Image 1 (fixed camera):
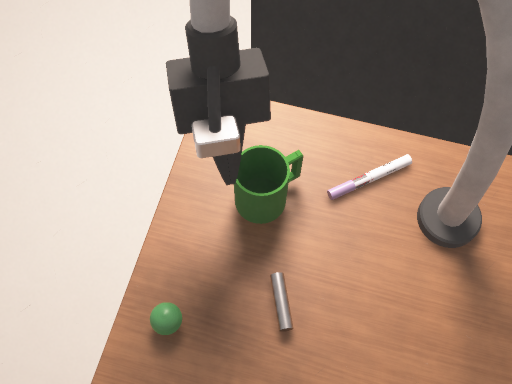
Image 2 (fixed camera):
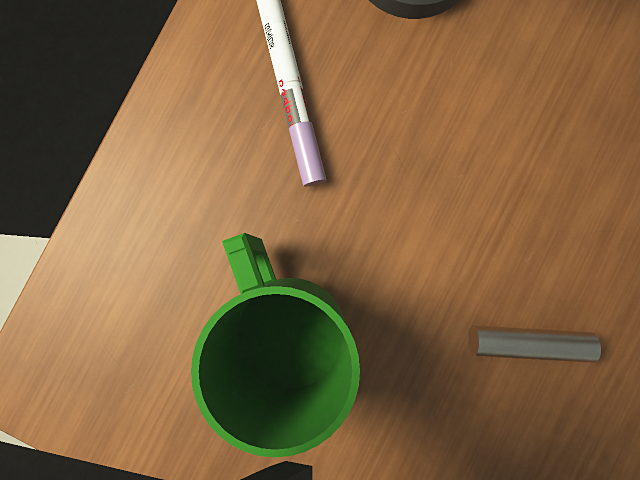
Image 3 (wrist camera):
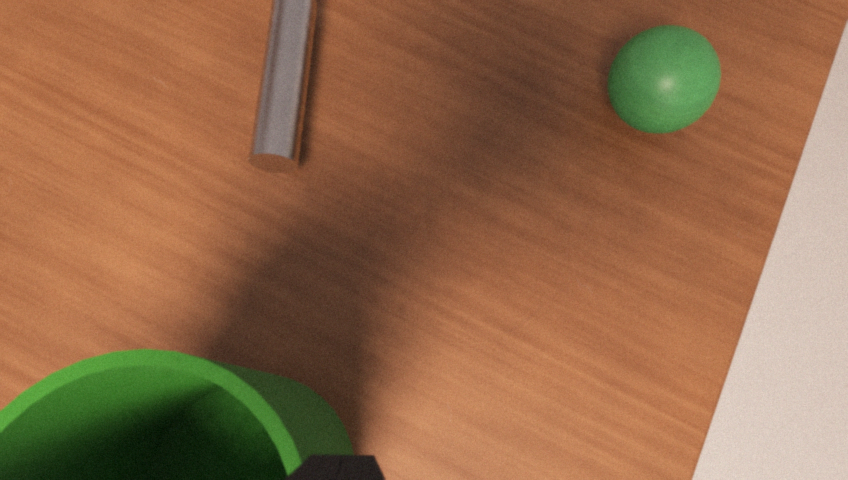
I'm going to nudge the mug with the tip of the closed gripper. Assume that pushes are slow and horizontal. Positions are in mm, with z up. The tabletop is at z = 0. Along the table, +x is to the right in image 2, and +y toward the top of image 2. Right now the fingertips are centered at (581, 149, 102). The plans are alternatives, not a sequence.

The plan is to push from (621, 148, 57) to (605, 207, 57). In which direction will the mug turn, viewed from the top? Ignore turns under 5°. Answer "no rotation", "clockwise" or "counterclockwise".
counterclockwise

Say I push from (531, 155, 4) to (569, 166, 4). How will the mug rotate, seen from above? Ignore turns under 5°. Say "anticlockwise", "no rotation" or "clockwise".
anticlockwise

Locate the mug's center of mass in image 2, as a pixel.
(281, 336)
